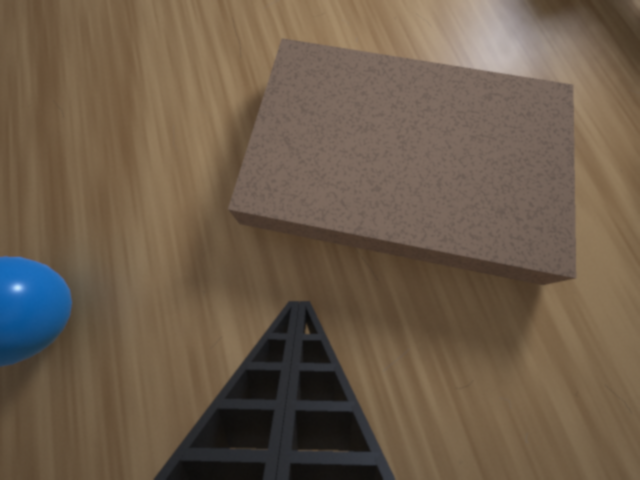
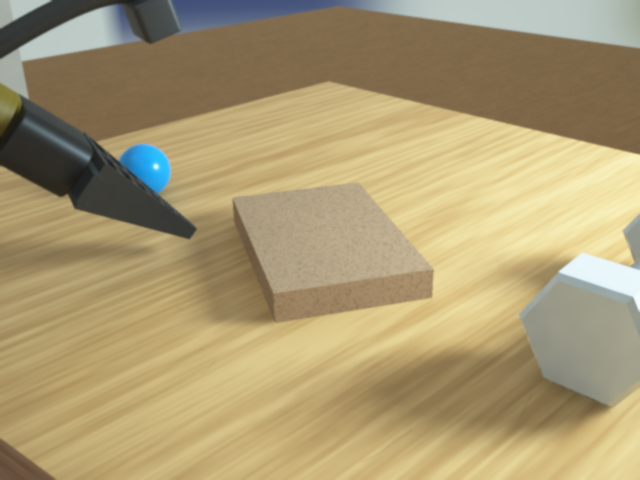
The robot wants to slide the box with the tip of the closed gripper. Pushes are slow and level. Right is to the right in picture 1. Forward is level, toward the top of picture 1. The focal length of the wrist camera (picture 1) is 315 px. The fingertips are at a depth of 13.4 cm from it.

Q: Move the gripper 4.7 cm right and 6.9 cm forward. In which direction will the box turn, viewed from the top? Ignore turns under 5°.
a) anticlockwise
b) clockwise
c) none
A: c

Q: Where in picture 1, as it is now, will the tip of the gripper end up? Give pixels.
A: (399, 162)

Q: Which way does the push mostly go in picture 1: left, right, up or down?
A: up

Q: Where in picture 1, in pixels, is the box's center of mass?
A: (405, 154)

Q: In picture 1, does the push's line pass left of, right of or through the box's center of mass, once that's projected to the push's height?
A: Through it

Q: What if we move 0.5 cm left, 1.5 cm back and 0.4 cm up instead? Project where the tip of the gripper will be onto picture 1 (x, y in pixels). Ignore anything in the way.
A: (284, 347)

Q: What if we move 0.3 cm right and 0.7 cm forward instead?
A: (307, 292)

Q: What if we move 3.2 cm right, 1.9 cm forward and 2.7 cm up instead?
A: (383, 249)
